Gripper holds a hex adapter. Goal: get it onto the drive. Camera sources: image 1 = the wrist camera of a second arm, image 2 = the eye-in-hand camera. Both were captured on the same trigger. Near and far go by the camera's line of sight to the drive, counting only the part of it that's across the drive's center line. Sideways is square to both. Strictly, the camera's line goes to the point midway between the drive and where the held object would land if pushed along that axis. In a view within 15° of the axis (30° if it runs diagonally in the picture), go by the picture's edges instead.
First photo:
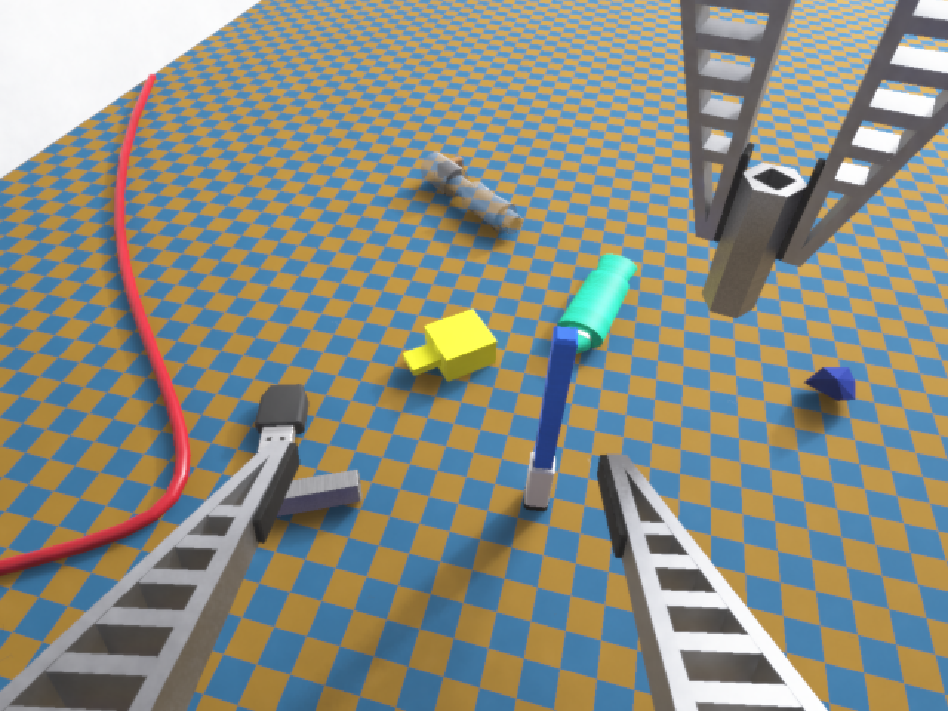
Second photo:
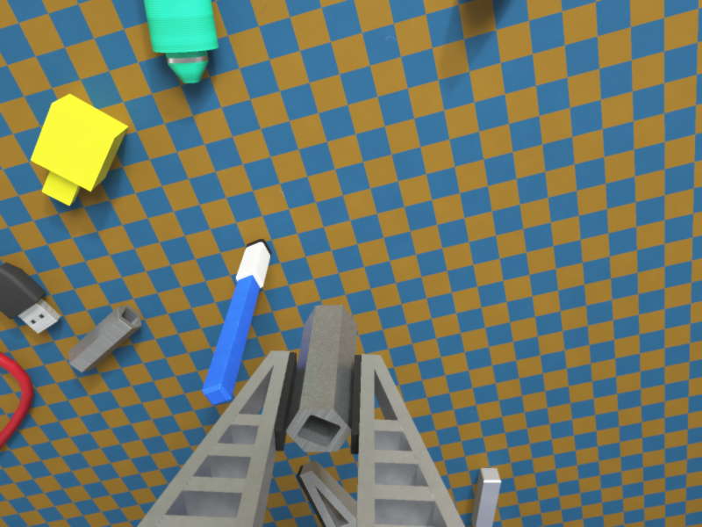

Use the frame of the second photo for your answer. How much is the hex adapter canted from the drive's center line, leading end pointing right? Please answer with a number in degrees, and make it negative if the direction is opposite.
2
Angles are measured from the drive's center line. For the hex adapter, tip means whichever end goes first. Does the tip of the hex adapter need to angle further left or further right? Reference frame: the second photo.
Further left
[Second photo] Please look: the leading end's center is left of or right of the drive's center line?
right
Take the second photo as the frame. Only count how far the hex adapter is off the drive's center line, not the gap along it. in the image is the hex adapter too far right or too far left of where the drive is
too far right
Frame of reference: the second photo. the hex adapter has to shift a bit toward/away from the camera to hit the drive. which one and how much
away, 34.2 mm
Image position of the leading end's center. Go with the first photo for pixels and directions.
(727,301)
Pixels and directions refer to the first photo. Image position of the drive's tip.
(566,333)
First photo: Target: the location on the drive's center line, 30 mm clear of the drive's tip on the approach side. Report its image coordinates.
(583,238)
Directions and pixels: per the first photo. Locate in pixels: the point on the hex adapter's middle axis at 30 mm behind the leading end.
(765,202)
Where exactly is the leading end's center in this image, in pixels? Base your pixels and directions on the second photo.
(330,323)
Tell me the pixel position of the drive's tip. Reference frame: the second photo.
(216,397)
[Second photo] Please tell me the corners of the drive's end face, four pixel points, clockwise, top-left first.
(203,393), (219,387), (228,400), (212,406)
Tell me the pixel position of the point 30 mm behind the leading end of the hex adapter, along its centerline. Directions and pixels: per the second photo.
(321,409)
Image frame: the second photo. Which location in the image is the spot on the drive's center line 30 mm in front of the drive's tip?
(190,485)
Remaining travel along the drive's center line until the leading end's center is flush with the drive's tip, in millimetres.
4.1 mm
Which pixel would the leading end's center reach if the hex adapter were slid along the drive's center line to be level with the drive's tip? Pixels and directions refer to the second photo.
(331,314)
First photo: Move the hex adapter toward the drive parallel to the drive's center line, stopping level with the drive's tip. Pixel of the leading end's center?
(721,312)
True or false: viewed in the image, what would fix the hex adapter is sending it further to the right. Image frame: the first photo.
False
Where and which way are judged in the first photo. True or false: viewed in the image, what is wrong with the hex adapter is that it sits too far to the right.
True
